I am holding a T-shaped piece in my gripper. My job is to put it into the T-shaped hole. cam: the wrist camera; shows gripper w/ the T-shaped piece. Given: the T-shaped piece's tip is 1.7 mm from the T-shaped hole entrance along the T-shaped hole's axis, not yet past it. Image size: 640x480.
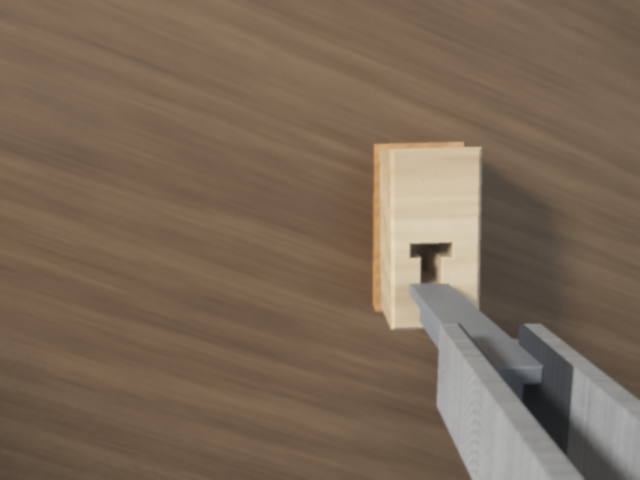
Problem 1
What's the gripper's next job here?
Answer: Move the T-shaped piece 1 mm right and 12 mm up in the image. Then push it straight in.
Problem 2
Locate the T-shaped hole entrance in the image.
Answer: (431, 264)
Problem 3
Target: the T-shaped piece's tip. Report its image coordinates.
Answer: (428, 302)
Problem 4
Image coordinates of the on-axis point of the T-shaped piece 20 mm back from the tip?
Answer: (442, 319)
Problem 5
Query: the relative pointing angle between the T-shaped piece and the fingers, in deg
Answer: 2°
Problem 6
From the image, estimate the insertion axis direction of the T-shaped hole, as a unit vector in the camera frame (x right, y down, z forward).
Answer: [-0.01, -0.15, 0.99]
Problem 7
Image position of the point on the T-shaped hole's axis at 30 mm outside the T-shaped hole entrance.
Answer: (454, 286)
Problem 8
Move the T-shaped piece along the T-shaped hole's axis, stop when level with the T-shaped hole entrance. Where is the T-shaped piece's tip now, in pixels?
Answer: (427, 301)
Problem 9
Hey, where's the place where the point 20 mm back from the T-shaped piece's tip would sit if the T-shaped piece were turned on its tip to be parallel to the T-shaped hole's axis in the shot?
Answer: (442, 320)
